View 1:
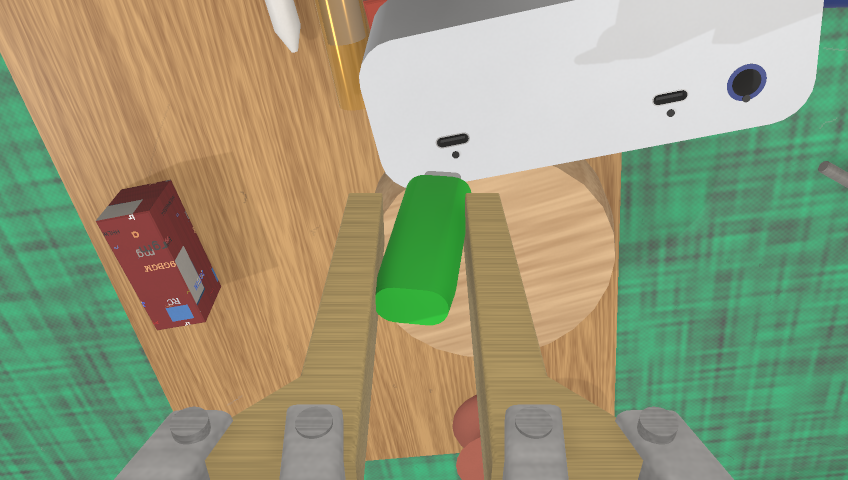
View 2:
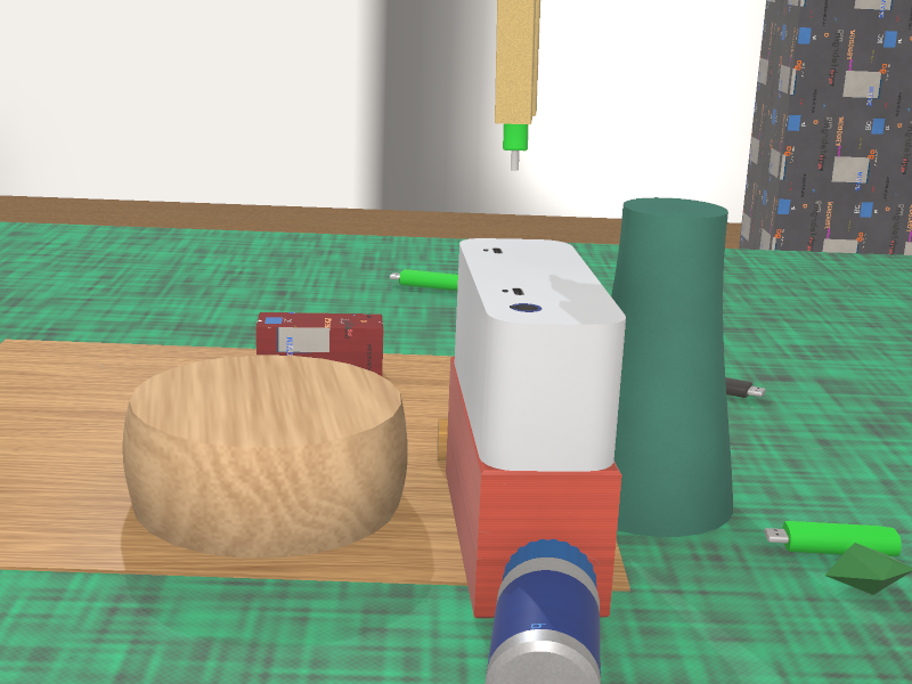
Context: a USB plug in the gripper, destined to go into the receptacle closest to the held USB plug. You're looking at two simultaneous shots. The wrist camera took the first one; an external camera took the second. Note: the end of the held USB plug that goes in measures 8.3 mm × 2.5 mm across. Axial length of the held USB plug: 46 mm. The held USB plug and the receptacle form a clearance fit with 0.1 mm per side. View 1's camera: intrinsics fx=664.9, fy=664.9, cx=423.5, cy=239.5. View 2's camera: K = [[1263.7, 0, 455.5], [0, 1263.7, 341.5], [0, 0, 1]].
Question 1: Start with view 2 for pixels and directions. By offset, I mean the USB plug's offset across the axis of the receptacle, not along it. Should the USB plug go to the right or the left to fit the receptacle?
It should go to the left.
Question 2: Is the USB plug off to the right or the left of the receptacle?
It's off to the right.
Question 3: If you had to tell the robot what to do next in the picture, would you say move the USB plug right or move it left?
I'd say move it left.
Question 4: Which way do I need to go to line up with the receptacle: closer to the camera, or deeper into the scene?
Closer to the camera.
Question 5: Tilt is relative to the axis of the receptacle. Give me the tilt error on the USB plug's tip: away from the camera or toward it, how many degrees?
Toward the camera, 8°
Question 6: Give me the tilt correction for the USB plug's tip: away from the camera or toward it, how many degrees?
Away from the camera, 8°
